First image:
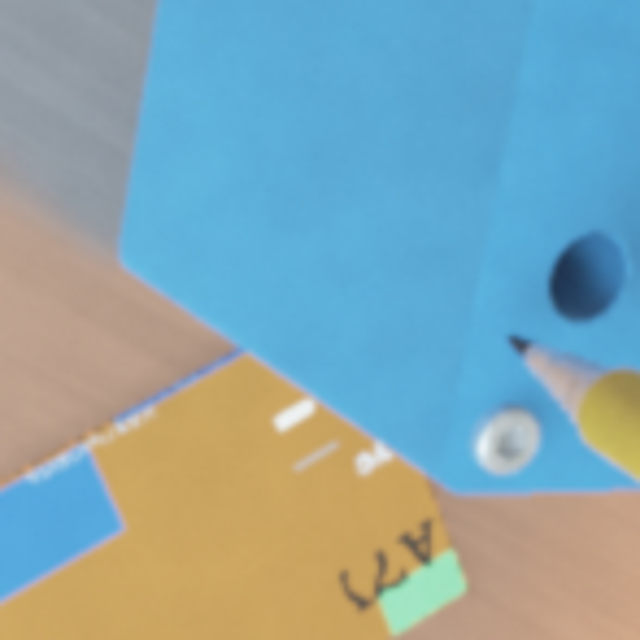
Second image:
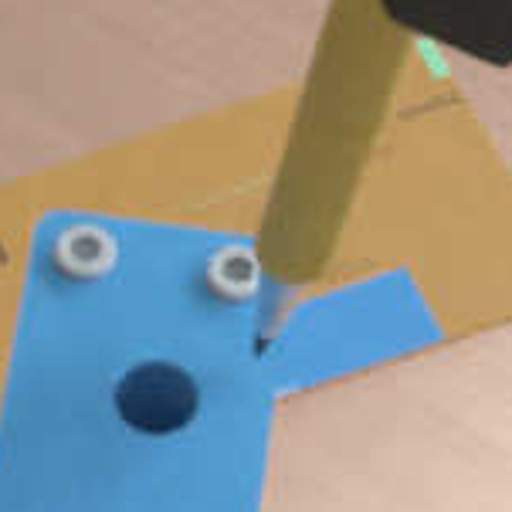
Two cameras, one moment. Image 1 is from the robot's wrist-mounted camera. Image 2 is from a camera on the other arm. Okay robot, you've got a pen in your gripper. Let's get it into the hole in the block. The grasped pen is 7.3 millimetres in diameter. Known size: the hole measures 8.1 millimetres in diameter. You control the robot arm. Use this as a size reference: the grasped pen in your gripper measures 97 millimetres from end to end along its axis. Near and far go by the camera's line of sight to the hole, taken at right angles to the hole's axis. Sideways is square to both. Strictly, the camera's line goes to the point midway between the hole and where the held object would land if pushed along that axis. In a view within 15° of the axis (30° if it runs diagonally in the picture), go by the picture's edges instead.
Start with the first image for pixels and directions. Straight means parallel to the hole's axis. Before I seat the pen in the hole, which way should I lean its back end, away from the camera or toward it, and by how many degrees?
Away from the camera, by 3 degrees.

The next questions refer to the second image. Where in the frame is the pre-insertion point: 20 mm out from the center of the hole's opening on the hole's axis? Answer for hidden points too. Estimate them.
(175, 283)

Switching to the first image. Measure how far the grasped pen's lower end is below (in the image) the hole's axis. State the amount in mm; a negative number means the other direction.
+7.9

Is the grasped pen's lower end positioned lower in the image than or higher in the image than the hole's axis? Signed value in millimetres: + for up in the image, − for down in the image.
-7.9

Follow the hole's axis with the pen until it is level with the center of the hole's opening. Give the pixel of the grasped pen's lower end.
(493, 328)

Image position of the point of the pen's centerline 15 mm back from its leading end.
(601, 399)

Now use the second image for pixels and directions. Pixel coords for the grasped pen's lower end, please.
(258, 354)

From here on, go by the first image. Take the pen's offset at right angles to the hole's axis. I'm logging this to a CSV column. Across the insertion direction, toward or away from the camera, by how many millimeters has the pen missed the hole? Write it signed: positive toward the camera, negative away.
6.5

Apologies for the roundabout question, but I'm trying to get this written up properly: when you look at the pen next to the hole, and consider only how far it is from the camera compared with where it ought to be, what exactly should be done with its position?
Move it farther from the camera

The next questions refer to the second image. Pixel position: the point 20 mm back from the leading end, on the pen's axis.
(298, 235)

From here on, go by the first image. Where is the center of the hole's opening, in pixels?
(589, 278)

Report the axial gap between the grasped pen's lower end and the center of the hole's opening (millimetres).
2.7 mm

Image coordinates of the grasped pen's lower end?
(510, 338)

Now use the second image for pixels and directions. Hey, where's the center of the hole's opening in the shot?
(155, 397)

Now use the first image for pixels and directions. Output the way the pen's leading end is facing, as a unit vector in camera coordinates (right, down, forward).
[-0.61, -0.36, 0.71]

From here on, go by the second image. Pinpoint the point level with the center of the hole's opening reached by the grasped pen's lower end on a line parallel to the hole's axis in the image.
(254, 369)

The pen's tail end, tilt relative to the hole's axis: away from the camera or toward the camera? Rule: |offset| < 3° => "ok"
ok
